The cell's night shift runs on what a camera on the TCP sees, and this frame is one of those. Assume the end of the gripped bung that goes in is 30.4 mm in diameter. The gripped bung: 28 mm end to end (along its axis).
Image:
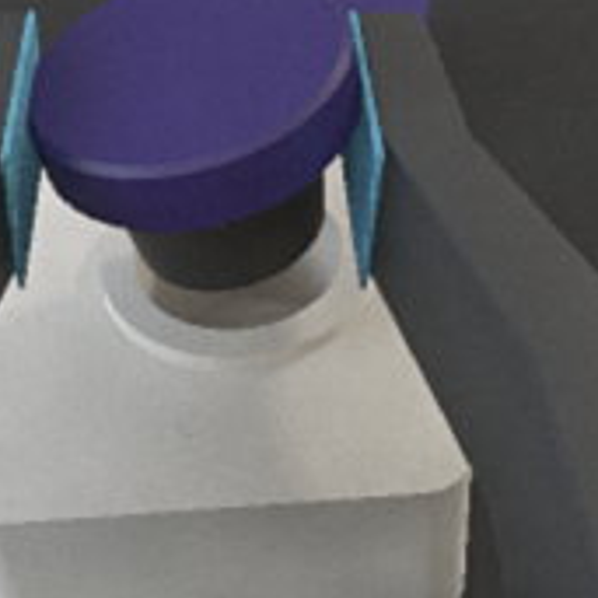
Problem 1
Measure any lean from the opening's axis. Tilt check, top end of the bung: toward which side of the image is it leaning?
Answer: Left
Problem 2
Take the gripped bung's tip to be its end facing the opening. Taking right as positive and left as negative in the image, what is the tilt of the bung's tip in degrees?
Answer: 7.1°
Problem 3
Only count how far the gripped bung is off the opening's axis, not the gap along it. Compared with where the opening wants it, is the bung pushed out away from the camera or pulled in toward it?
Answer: Pulled in
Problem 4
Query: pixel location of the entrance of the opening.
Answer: (237, 249)
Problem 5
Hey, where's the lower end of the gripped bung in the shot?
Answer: (230, 219)
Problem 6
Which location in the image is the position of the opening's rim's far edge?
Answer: (228, 180)
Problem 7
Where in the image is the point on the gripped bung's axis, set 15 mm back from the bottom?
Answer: (206, 138)
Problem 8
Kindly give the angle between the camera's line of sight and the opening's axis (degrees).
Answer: 45.7
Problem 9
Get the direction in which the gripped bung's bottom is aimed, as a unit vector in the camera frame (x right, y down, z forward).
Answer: [0.23, 0.77, 0.60]
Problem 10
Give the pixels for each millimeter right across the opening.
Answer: 6.8
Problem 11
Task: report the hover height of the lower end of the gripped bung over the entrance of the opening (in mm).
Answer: 10.3
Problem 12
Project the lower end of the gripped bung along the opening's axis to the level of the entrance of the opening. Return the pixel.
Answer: (236, 271)
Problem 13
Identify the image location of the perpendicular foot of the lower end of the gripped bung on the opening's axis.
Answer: (231, 198)
